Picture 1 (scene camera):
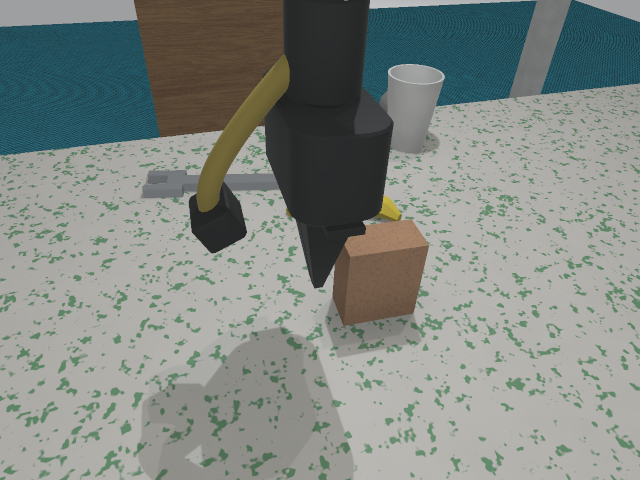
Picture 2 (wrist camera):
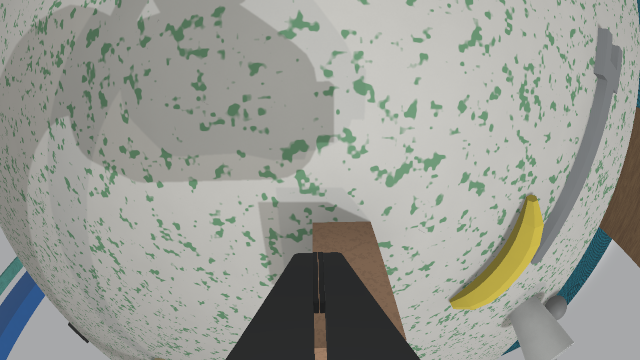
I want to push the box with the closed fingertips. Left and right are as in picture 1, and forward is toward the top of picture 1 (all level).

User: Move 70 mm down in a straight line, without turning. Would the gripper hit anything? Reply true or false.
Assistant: true
